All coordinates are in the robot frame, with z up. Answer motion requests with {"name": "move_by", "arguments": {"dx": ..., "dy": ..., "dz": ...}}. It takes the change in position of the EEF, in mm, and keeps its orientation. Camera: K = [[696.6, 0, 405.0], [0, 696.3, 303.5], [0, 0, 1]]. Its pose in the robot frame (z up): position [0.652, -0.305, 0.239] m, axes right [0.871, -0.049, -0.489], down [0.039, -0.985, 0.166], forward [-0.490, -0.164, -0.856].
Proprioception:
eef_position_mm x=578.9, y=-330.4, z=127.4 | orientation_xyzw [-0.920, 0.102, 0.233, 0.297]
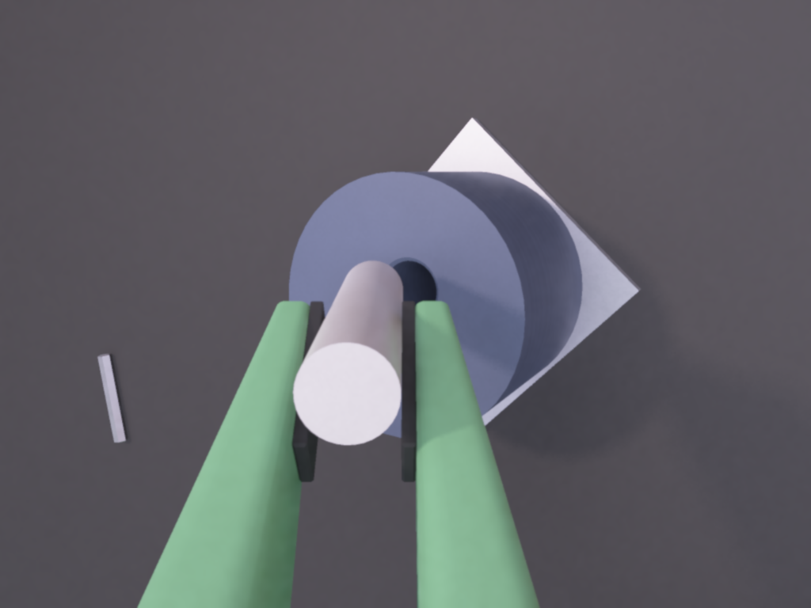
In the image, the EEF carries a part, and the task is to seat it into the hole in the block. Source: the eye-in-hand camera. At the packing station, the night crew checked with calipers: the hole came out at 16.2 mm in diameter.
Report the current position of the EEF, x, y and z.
x=578.9, y=-330.4, z=127.4
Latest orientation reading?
[-0.920, 0.102, 0.233, 0.297]
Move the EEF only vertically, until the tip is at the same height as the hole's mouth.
{"name": "move_by", "arguments": {"dx": 0.0, "dy": 0.0, "dz": -18.8}}
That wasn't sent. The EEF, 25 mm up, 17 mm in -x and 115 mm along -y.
{"name": "move_by", "arguments": {"dx": -17.0, "dy": -115.0, "dz": 25.0}}
